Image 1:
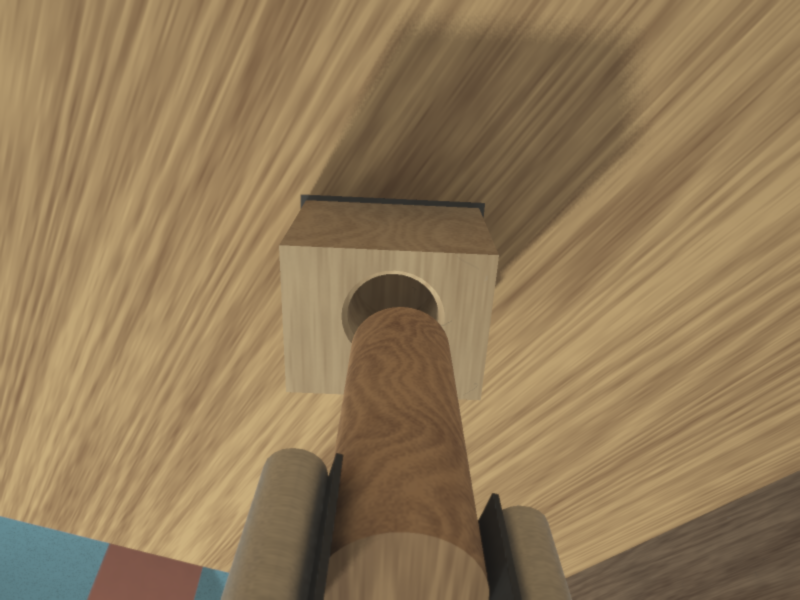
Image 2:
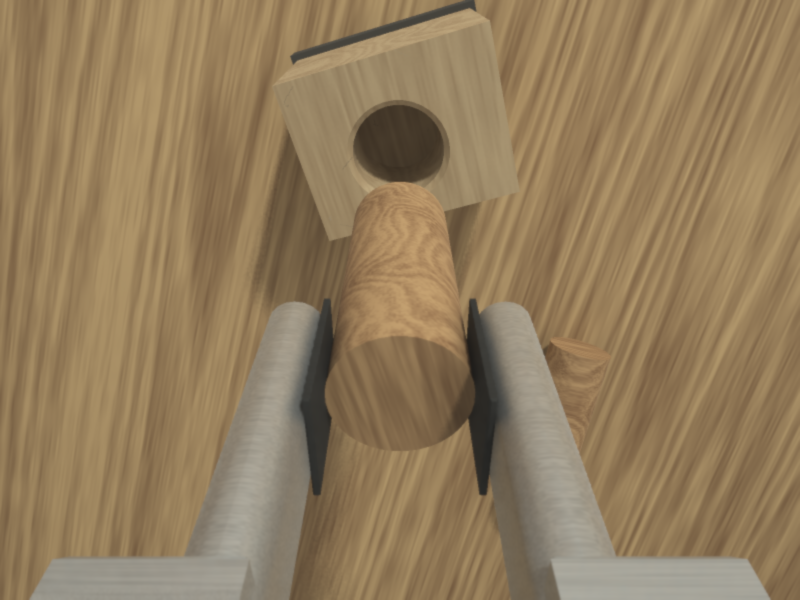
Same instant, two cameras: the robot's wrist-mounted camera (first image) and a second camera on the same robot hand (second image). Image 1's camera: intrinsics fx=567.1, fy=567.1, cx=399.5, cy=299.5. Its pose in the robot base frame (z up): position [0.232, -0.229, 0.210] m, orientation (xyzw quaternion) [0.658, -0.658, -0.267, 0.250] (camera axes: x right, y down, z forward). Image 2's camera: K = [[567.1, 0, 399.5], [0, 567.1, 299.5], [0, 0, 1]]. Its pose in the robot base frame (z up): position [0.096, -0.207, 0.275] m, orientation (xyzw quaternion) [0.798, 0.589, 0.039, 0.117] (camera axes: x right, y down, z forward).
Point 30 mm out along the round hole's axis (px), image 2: x=398, y=181
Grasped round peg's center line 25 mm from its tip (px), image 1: x=400, y=401
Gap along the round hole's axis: 41 mm
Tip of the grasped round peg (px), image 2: x=400, y=226
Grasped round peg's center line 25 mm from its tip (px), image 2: x=400, y=263
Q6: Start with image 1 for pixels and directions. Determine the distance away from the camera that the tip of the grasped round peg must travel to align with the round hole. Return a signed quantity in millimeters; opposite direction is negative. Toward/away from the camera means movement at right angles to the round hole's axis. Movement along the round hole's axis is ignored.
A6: 10
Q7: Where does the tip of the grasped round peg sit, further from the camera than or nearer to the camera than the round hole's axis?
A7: Nearer
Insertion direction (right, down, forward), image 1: [0.01, -0.42, 0.91]
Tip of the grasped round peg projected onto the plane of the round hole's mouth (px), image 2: x=399, y=181
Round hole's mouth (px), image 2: x=398, y=153
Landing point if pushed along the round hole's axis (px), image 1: x=401, y=292
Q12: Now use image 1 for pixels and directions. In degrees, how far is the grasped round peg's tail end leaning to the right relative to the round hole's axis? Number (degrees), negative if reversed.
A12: 0
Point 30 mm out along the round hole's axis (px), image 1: x=391, y=361
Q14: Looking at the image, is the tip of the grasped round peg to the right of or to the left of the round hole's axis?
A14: Right
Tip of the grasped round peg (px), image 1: x=400, y=351
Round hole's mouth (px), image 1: x=392, y=318
